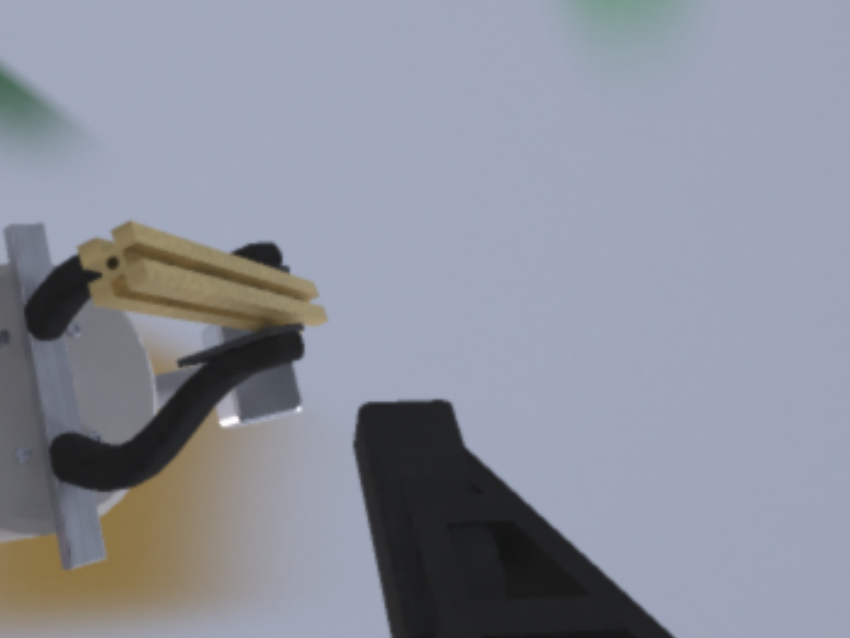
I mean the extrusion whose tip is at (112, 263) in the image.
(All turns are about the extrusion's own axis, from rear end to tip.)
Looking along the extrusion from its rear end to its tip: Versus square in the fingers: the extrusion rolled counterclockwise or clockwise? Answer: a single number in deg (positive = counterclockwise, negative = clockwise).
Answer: -8
